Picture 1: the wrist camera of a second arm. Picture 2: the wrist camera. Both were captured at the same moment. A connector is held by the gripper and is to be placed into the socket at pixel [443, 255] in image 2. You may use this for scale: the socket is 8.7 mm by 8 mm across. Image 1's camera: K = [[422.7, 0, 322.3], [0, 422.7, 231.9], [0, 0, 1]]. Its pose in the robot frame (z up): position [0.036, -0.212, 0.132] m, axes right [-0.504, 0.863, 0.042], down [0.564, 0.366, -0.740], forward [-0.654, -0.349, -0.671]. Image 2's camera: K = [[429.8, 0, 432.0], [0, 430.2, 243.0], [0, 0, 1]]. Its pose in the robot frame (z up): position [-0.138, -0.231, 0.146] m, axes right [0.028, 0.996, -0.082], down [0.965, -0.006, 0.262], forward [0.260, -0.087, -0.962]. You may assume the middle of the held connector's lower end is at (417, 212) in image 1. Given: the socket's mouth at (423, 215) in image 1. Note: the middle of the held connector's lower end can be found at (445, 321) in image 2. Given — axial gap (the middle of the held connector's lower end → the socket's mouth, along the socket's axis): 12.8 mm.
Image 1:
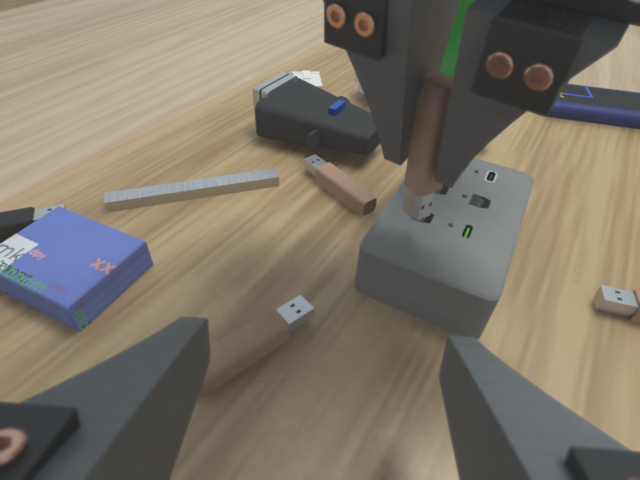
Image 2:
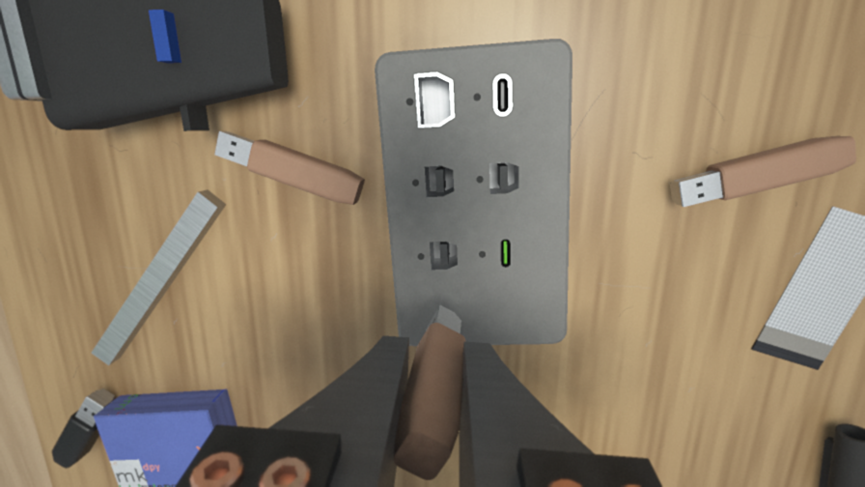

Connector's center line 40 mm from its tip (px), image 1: (437, 110)
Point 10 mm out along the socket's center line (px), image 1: (428, 196)
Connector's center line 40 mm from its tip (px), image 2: (428, 421)
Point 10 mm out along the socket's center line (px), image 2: (441, 266)
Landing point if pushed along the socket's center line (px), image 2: (447, 303)
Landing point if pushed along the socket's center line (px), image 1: (410, 238)
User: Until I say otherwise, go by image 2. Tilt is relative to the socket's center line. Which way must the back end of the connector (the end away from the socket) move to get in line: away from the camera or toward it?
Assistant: Toward it
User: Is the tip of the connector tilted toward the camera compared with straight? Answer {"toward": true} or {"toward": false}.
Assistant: {"toward": true}
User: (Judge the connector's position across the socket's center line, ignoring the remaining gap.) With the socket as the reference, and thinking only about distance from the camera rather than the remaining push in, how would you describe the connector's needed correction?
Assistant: Closer to the camera
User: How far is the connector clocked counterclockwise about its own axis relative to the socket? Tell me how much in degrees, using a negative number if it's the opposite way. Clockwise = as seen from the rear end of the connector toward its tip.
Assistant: -31.3
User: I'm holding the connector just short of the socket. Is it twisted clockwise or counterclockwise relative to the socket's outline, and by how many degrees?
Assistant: Clockwise, 31.3 degrees.
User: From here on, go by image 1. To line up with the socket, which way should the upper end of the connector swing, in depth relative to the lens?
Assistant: Away from the lens
